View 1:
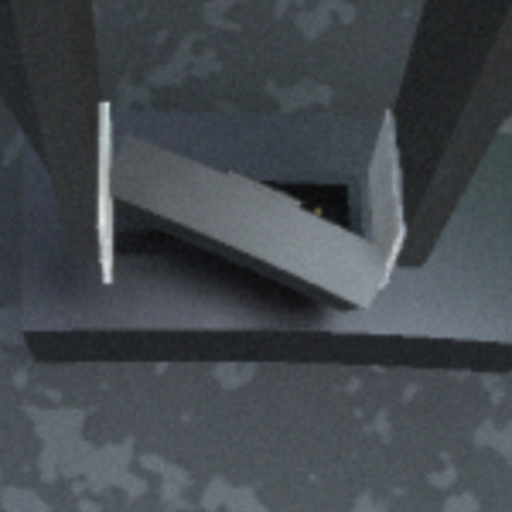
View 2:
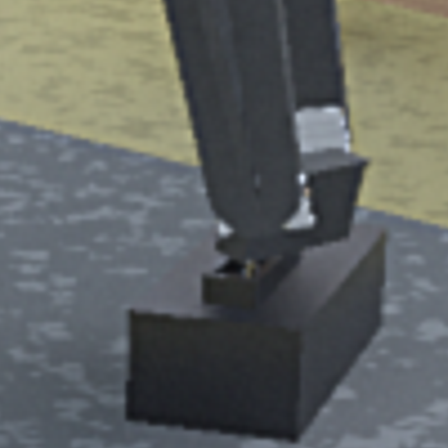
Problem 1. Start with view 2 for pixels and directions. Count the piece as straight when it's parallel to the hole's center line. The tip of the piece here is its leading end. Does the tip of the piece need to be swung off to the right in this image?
Yes.
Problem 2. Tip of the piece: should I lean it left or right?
Right.
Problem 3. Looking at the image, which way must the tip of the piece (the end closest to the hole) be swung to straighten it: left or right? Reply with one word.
right
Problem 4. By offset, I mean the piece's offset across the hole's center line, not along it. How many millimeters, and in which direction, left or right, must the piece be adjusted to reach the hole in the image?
6.3 mm, left
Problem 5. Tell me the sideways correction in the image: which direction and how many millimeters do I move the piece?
Left, 6.3 mm
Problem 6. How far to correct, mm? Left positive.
6.3 mm
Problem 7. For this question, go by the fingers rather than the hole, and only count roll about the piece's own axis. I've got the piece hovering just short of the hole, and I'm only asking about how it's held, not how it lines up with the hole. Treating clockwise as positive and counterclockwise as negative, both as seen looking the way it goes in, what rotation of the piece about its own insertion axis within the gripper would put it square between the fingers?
-24°
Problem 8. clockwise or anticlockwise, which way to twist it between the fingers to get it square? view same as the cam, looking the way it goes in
anticlockwise
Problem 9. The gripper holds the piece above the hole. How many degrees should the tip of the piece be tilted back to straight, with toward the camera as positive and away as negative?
+5°
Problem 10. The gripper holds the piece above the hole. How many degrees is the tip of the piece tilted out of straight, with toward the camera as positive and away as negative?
-5°
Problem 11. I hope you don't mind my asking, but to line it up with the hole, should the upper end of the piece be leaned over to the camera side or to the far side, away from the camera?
Far side
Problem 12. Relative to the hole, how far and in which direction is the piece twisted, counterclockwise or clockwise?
It's twisted 25° clockwise.
